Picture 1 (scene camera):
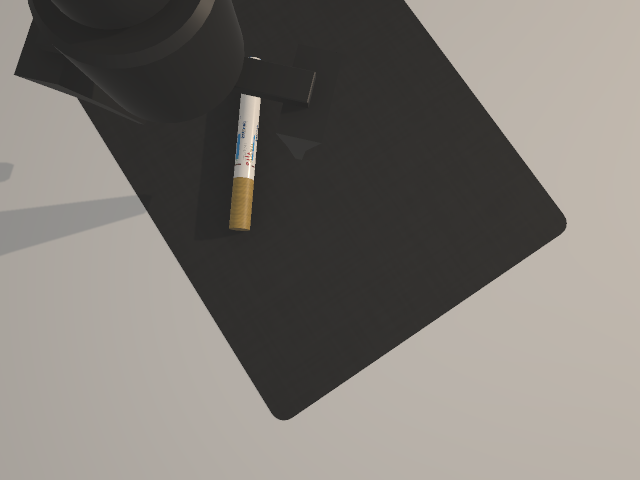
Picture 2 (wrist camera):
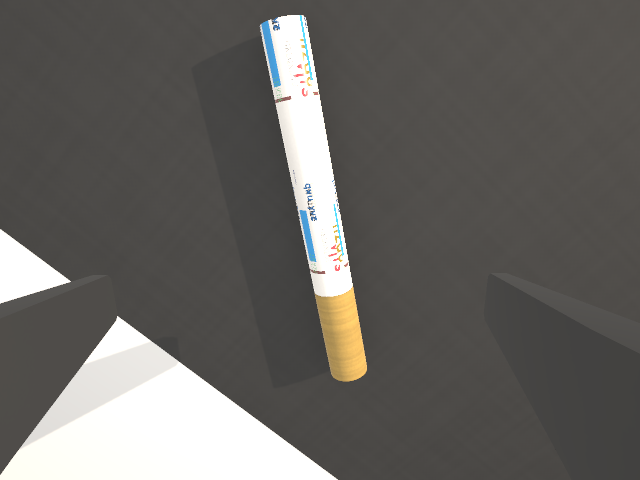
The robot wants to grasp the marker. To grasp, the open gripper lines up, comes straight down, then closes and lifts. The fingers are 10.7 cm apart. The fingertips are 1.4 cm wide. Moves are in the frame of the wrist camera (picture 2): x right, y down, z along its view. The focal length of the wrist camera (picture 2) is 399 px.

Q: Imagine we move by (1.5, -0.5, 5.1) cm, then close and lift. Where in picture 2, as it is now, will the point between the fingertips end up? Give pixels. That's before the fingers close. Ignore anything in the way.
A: (340, 266)

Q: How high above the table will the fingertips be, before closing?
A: 0.4 cm

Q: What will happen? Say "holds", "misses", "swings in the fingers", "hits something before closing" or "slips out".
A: holds

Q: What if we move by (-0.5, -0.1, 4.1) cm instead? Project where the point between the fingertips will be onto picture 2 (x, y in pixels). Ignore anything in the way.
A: (289, 277)

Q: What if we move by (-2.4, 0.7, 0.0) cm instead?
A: (215, 319)

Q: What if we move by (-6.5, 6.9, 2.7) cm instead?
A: (118, 479)

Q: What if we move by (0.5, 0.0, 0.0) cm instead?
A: (314, 295)
